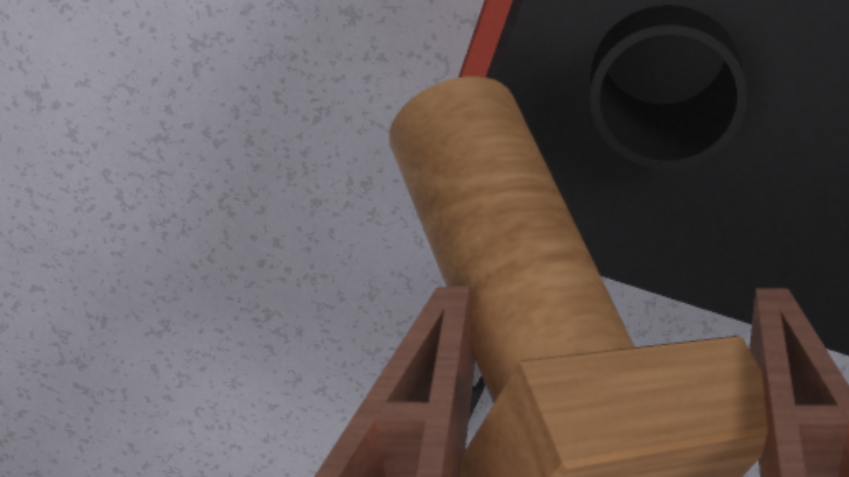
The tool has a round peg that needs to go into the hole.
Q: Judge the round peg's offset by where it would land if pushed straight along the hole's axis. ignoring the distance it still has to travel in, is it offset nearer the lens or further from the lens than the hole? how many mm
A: further from the lens, 2.8 mm
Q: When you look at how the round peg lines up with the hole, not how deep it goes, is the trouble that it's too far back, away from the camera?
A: Yes
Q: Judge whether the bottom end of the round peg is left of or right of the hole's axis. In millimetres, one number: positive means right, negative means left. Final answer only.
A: -26.5
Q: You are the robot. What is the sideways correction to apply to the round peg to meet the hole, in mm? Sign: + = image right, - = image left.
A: +26.5 mm
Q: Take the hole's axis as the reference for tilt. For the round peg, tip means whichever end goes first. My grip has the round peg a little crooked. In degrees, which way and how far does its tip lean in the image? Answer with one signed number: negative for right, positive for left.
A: 25°
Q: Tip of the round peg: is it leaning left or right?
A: Left.
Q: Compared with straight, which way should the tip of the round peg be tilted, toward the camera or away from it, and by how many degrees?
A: Away from the camera, 23°
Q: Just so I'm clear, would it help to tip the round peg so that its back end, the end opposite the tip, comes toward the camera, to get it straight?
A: Yes
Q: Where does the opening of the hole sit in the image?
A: [668, 99]
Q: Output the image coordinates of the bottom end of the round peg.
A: [453, 124]
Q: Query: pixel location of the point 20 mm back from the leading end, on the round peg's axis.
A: [508, 250]
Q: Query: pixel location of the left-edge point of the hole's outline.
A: [600, 92]
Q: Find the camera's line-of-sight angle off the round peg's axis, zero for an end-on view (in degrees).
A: 51
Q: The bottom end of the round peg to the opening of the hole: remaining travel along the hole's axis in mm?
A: 7.3 mm
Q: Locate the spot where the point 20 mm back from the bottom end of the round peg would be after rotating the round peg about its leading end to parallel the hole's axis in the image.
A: [431, 203]
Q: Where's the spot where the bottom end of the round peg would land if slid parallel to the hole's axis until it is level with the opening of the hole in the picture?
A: [459, 99]
